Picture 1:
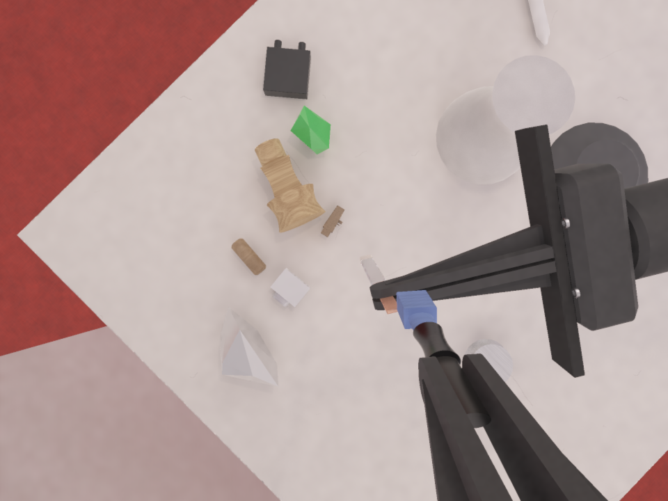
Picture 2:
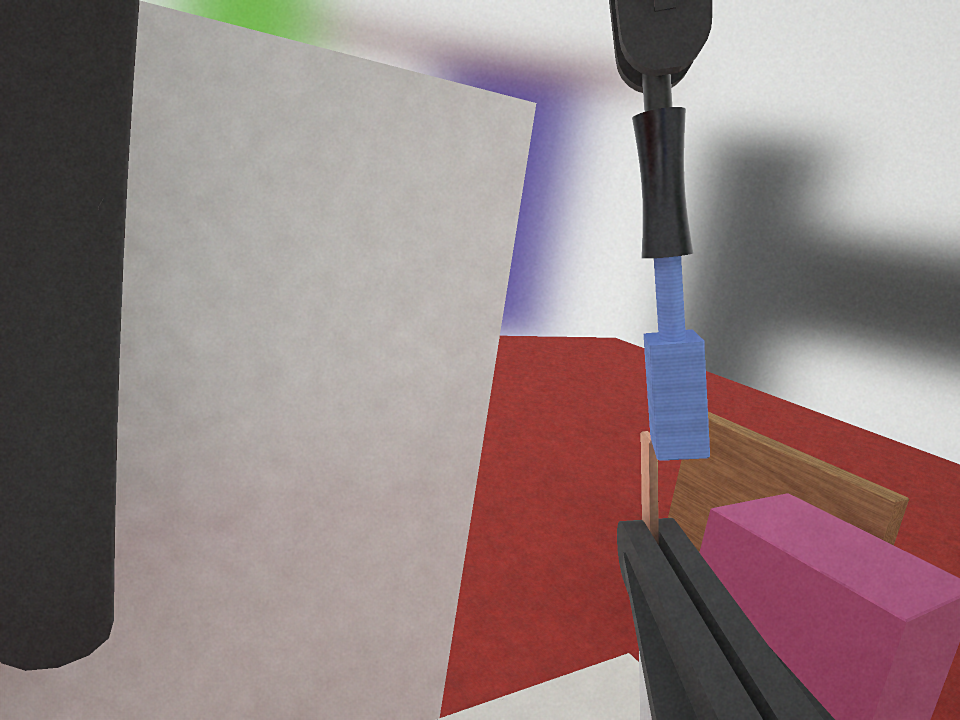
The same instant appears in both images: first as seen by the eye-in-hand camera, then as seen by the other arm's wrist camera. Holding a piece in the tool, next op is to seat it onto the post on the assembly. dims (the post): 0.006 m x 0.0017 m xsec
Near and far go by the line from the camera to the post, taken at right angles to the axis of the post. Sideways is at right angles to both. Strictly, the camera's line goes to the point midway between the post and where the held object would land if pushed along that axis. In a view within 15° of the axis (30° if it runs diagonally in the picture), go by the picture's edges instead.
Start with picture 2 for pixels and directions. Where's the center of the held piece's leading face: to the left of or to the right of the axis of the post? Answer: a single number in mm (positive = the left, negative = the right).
-5.3

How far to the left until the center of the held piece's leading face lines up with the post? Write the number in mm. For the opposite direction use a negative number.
5.3

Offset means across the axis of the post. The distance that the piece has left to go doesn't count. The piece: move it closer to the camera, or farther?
Farther

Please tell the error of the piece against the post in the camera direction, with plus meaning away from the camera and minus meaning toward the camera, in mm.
-7.4 mm

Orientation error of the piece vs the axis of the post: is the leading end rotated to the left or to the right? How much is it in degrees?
Right, 3 degrees

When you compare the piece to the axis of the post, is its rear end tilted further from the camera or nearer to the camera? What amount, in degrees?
Further, 2 degrees

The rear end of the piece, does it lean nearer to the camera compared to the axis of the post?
No

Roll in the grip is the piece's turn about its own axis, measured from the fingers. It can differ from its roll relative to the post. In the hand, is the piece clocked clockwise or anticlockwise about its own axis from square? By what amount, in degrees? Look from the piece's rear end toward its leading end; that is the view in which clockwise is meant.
0 degrees

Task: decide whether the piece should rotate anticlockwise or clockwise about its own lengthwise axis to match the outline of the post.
Anticlockwise

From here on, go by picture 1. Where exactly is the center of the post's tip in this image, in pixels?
(393, 311)

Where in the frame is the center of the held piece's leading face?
(411, 300)

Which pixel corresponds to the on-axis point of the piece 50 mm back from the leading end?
(438, 352)

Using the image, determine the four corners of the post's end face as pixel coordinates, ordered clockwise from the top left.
(387, 311), (399, 308), (400, 311), (387, 314)

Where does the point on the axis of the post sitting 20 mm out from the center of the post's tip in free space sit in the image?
(402, 327)

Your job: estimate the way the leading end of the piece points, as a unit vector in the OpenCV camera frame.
[-0.01, -0.24, 0.97]

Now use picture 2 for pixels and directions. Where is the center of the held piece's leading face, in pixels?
(678, 447)

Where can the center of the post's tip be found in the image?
(648, 435)

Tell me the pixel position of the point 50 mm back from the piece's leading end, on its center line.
(661, 159)

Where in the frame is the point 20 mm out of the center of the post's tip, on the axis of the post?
(647, 333)

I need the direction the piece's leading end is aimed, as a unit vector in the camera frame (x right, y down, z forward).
[0.11, 0.98, 0.18]

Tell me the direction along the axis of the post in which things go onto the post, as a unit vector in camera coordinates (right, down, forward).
[0.07, 0.97, 0.22]

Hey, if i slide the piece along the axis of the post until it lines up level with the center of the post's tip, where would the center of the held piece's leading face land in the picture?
(678, 450)

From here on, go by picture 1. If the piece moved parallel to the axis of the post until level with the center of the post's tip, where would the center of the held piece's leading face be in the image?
(411, 300)
